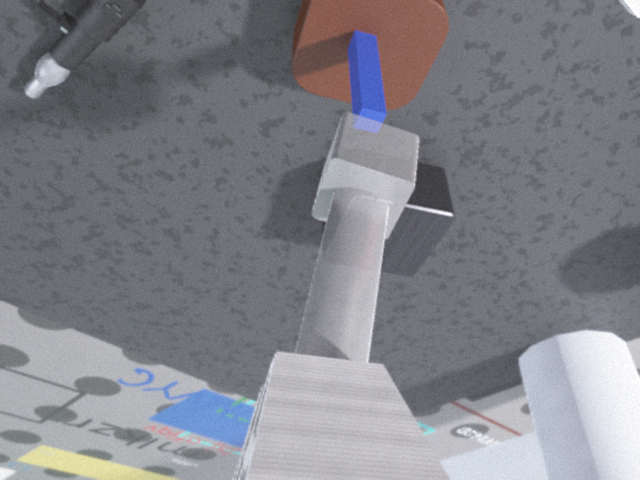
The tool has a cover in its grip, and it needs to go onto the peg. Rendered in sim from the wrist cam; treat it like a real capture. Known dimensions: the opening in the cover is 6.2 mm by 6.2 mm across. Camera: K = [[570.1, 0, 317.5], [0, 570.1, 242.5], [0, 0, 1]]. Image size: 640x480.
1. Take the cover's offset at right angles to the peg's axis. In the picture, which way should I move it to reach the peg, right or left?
right

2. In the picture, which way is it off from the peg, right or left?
left

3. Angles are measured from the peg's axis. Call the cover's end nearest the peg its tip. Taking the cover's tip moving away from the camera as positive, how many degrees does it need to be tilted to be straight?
-6°

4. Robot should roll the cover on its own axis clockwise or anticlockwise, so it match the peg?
clockwise

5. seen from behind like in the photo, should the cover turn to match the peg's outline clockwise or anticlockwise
clockwise

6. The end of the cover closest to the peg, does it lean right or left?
It leans right.
